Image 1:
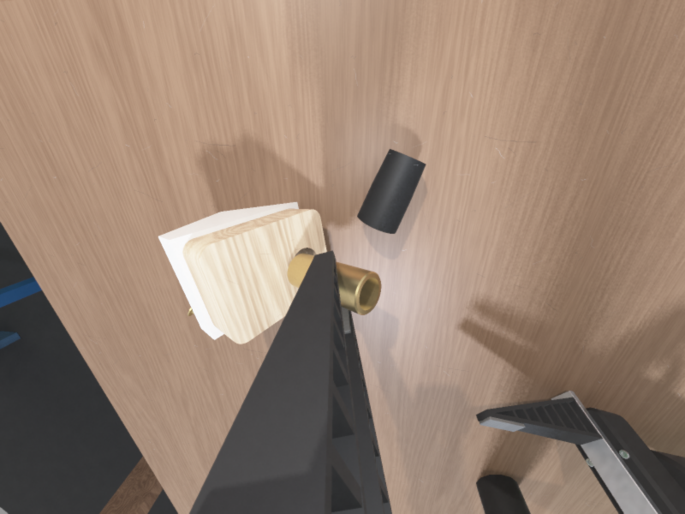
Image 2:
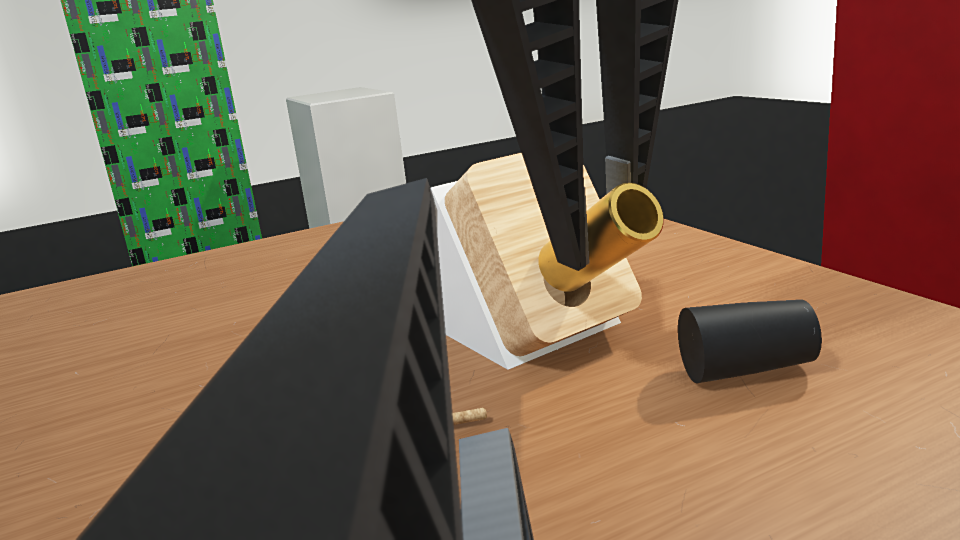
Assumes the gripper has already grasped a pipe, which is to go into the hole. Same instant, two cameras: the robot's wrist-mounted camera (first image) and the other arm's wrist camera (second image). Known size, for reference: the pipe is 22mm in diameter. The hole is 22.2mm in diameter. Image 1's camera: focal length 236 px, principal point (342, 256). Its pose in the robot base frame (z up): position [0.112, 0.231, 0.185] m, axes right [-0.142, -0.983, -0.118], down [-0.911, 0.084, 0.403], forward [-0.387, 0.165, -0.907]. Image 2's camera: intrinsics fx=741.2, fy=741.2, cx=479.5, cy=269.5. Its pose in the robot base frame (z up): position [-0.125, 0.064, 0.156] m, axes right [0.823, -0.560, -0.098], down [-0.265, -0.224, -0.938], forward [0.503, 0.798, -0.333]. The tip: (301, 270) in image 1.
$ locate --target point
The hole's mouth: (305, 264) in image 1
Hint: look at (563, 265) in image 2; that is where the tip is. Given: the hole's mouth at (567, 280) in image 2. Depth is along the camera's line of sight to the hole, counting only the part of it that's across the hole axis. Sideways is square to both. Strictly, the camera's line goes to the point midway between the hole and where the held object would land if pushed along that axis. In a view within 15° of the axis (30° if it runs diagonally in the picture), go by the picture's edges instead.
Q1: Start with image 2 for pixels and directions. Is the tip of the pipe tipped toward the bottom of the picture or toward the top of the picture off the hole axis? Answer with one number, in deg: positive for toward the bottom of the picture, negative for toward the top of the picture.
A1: 2
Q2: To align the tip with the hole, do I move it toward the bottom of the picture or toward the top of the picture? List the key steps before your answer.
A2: Tip at (563, 265), hole at (567, 280)
Gap along the axis ≈ 2.6 mm
Pushed straight in, it lands at (559, 267)
Its miss has a component of 15.0 px toward the top of the picture
Scale that way ≈ 2.5 px/mm
Offset = 15.0 / 2.5 = 6.0 mm
=> down
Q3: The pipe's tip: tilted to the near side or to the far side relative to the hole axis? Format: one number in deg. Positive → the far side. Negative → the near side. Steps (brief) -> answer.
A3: If it were straight, the pipe would be seen about 37° from end-on
It's seen about 36° from end-on
Its tail end leans 37 - 36 = 1° to the near side, so its tip points to the far side
=> 1
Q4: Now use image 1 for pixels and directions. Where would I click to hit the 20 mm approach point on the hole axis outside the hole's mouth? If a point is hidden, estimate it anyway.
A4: (327, 270)
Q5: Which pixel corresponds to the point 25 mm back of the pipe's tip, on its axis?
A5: (329, 280)
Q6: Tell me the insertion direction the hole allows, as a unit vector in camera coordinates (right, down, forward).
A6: [-0.76, -0.15, 0.63]
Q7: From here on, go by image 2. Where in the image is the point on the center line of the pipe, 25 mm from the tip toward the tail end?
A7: (595, 241)
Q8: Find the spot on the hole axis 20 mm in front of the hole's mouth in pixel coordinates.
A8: (594, 264)
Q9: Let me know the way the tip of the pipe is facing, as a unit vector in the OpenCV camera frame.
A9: [-0.38, 0.35, 0.86]
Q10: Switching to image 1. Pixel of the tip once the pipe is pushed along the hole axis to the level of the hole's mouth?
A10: (299, 269)
